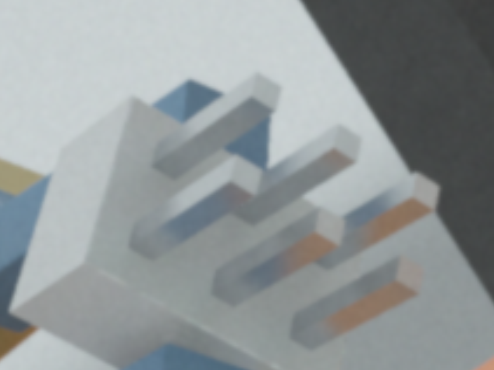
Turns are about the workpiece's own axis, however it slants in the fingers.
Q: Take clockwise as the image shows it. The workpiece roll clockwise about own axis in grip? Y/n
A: Yes
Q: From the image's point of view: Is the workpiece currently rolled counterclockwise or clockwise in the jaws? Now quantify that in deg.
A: 10 degrees clockwise
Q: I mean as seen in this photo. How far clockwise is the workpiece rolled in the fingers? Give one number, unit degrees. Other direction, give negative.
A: 10
